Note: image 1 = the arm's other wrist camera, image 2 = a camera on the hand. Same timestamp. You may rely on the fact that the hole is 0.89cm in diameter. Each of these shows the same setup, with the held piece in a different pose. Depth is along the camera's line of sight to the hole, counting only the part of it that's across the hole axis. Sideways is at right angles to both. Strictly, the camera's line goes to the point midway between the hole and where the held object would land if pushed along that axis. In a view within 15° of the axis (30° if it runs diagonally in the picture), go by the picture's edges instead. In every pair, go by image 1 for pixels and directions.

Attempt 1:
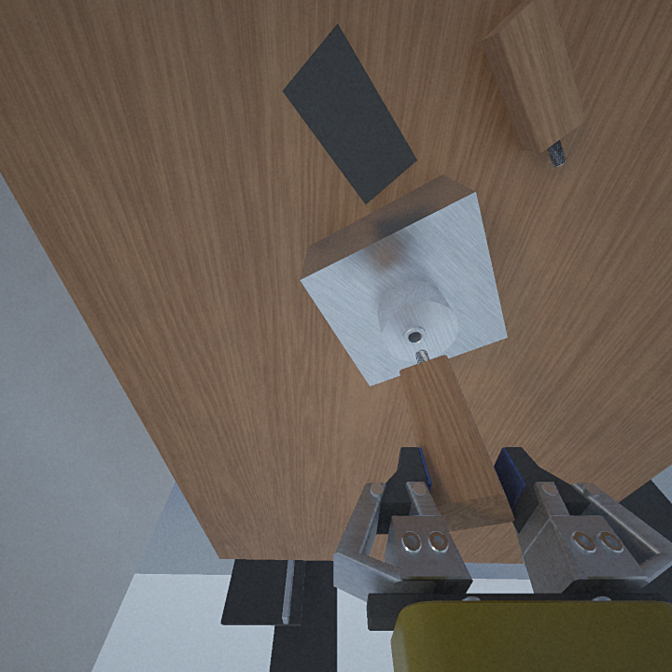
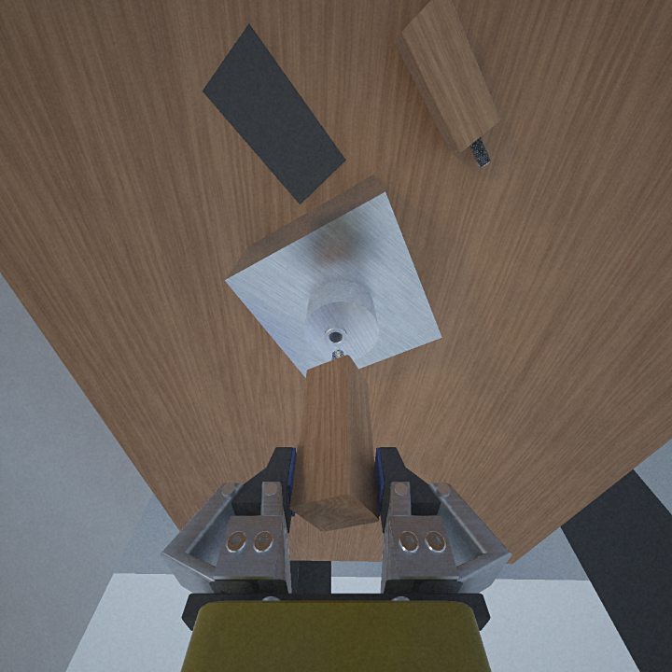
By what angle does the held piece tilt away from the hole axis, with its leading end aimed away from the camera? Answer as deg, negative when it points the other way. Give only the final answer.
0
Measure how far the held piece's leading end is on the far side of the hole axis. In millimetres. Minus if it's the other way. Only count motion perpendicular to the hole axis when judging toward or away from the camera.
+3.6
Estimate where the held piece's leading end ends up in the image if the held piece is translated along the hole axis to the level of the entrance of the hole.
(416, 341)
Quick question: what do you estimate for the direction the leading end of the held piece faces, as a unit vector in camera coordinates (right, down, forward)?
[0.02, -0.61, 0.79]

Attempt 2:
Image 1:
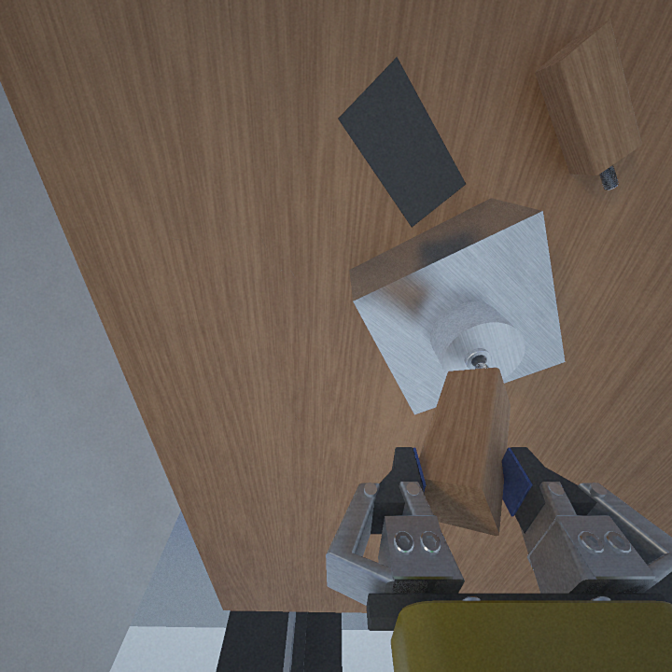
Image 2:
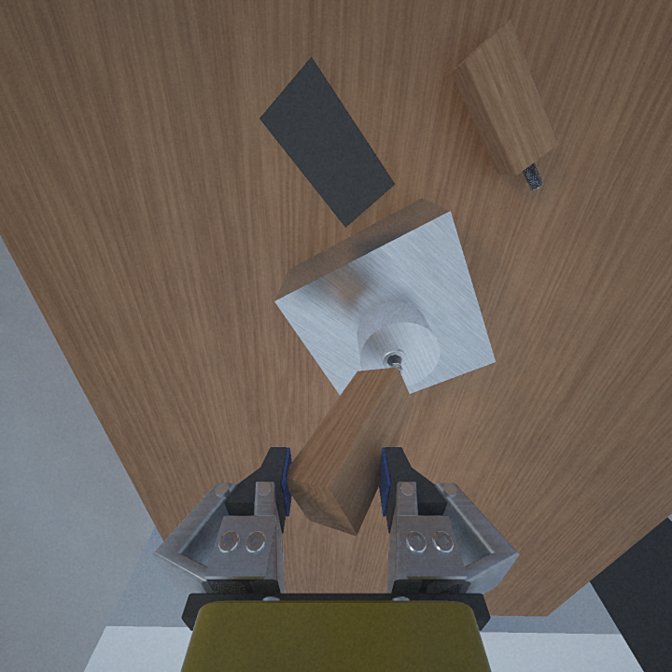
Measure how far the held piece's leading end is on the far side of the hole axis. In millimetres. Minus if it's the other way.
+2.9
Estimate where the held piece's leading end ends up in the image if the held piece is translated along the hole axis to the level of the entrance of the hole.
(480, 364)
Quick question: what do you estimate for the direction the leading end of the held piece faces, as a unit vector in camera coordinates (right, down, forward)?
[0.48, -0.49, 0.72]
